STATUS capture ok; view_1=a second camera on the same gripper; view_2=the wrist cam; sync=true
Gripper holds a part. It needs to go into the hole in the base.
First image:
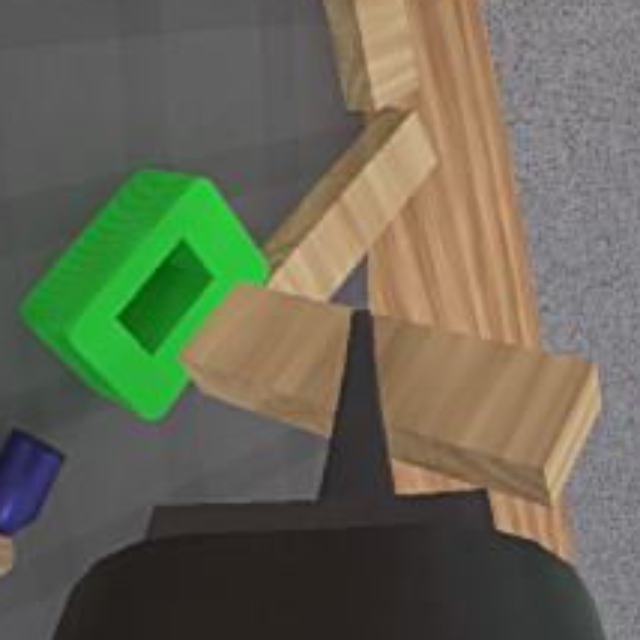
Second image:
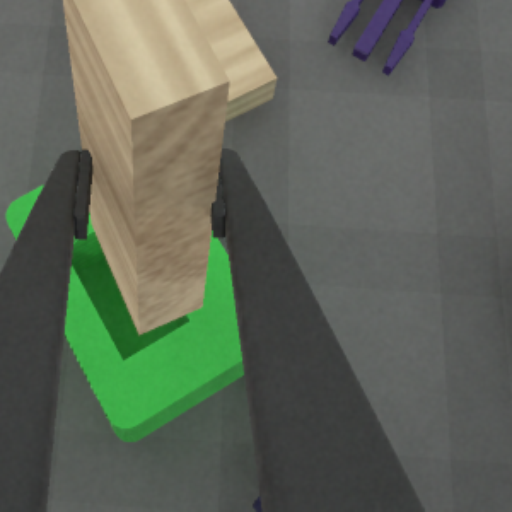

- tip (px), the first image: [220, 336]
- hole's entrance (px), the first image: [167, 297]
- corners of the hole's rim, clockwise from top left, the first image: [182, 236], [214, 277], [151, 357], [115, 318]
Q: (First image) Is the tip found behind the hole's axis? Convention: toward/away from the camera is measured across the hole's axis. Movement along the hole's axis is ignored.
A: yes
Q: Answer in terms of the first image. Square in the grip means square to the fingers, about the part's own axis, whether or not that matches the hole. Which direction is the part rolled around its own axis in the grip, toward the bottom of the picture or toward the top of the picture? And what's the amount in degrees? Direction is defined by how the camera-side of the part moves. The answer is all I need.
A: down, 23°
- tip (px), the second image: [145, 264]
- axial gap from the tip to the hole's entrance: 23.6 mm
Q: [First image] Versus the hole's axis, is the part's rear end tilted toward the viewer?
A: no
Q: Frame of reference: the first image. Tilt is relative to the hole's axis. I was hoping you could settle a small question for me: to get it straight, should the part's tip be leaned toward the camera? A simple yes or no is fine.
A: No
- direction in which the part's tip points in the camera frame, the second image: [0.00, 0.56, 0.83]
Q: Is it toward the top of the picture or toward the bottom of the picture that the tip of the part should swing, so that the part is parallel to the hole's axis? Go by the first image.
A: up
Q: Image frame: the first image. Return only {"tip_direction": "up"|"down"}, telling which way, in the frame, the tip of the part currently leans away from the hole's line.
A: {"tip_direction": "down"}
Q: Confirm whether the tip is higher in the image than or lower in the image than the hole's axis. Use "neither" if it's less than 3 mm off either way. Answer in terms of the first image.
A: lower
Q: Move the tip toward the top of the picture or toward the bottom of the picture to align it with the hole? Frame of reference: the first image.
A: up
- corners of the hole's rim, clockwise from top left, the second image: [63, 248], [127, 212], [190, 321], [123, 360]
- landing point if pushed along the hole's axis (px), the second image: [148, 290]
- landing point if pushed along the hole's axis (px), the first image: [166, 316]
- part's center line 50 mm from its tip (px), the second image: [143, 164]
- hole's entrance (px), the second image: [125, 284]
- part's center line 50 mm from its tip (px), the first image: [383, 384]
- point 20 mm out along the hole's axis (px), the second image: [121, 262]
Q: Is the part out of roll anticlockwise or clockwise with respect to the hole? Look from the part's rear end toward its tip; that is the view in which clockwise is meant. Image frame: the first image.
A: clockwise
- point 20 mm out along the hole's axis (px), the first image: [212, 312]
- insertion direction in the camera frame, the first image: [-0.76, -0.16, 0.63]
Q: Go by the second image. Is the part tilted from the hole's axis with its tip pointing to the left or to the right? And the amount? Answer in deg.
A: left, 1°
